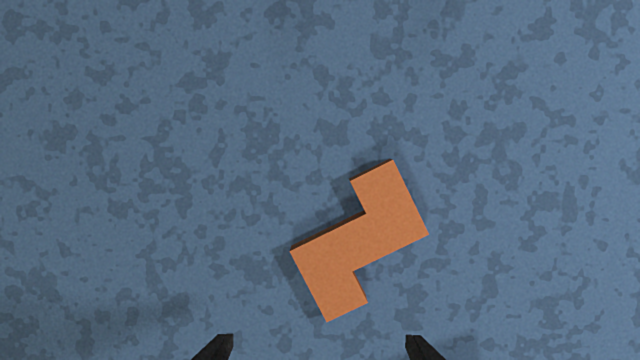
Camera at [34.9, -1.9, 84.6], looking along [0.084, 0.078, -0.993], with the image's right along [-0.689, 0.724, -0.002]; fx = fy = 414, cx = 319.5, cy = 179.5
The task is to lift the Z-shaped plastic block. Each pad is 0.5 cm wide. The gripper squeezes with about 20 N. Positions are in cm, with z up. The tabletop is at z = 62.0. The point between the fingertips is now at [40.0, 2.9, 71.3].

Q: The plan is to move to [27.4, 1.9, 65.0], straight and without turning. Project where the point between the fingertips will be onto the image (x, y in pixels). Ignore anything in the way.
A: [492, 69]

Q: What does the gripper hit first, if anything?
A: Nothing

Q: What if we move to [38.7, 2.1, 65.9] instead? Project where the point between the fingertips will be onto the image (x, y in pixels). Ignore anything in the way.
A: [327, 250]

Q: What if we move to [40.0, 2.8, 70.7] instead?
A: [317, 330]

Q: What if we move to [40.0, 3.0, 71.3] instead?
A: [322, 342]

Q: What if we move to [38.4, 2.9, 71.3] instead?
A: [353, 306]

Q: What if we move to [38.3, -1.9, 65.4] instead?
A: [271, 183]
